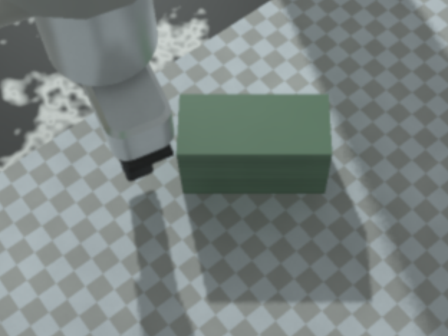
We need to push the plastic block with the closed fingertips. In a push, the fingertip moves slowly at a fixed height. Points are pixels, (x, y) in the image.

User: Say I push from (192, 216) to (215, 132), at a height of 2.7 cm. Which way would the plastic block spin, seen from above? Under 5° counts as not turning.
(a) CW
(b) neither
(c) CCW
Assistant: a
